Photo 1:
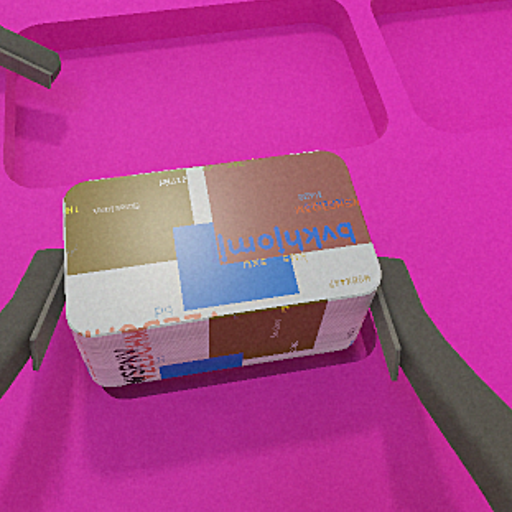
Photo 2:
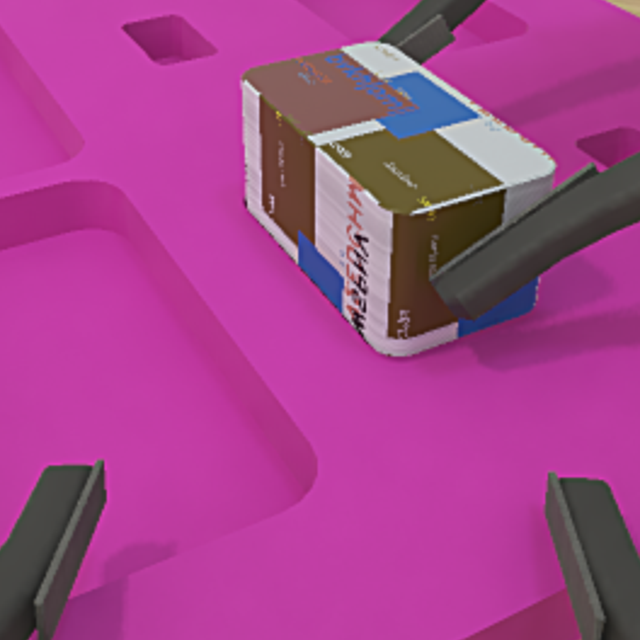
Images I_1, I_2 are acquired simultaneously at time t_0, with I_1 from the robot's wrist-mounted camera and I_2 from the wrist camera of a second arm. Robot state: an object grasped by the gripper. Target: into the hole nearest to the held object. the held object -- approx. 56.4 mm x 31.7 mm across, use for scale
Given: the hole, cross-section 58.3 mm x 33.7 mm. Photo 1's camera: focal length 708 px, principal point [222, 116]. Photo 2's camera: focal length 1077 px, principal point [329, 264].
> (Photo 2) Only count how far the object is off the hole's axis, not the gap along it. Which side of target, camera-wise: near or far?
Near.

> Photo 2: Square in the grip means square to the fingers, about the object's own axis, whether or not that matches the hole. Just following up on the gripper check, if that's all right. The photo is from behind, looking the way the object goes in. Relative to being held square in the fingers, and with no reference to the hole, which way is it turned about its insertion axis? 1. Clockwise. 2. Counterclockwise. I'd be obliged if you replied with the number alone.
2

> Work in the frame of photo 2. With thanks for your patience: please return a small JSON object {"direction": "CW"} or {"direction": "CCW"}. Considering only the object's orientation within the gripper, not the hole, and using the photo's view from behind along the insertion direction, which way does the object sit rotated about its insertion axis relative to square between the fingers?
{"direction": "CCW"}
